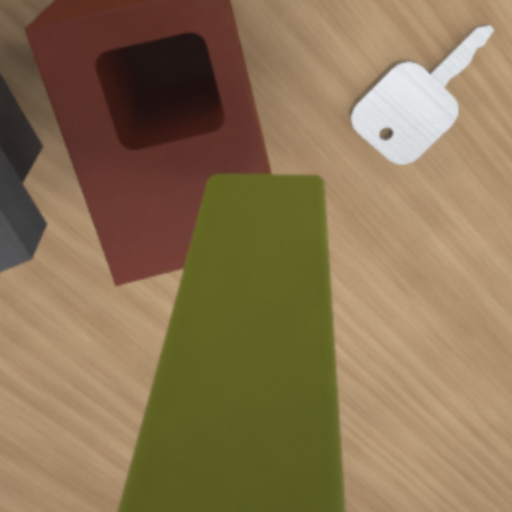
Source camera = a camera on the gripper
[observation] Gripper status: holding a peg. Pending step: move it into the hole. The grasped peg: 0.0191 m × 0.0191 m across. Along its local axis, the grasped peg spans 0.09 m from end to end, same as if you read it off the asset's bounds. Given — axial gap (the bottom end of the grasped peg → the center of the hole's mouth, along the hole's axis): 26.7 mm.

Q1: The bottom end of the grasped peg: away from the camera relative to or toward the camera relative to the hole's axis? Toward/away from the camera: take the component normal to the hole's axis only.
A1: Away
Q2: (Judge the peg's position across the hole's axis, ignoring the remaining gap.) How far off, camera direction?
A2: 13 mm too far from the camera.
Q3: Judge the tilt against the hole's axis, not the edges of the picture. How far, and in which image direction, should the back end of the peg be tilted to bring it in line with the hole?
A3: 8.2° to the right
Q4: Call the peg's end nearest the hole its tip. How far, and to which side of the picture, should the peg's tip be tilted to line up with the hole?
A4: 8.2° to the left
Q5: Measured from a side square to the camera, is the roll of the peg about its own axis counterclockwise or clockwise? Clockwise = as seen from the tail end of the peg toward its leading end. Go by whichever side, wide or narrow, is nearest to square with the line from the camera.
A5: Counterclockwise
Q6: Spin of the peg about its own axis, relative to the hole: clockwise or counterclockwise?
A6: Clockwise
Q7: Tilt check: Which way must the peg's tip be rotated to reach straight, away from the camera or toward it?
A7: The tip must be rotated 1.9° away from the camera.
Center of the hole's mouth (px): (161, 92)
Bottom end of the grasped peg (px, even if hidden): (267, 220)
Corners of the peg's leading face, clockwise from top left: (214, 176), (317, 176), (316, 262), (218, 262)
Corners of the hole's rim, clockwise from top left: (90, 54), (202, 28), (228, 128), (122, 153)
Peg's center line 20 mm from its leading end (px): (259, 307)
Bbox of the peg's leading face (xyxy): [214, 176, 317, 262]
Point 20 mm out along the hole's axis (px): (153, 136)
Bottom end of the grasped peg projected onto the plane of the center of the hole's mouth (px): (255, 148)
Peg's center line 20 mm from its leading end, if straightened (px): (280, 302)
